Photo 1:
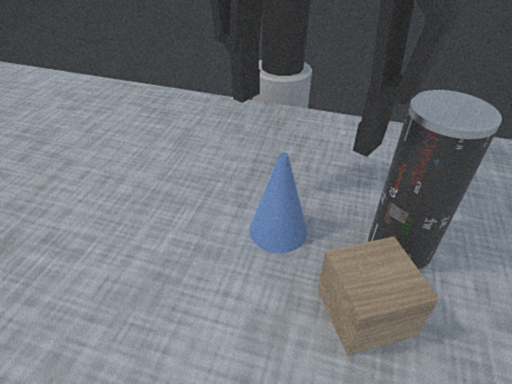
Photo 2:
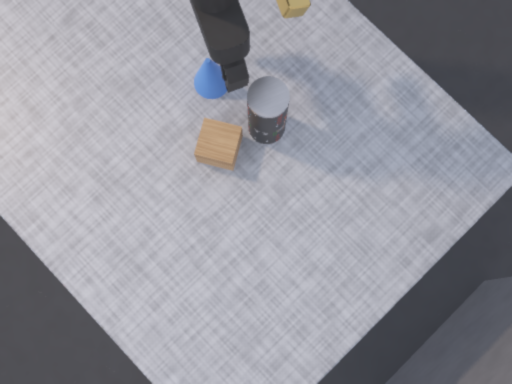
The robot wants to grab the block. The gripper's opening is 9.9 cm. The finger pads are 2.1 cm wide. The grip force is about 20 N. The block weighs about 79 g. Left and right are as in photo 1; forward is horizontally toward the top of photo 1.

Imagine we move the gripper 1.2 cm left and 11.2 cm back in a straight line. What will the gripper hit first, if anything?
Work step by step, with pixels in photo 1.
Path of the gripper's tip: (301, 119) to (297, 228)
Height above the table: 10.5 cm to 10.5 cm
Nothing is in the way.
Answer: Nothing
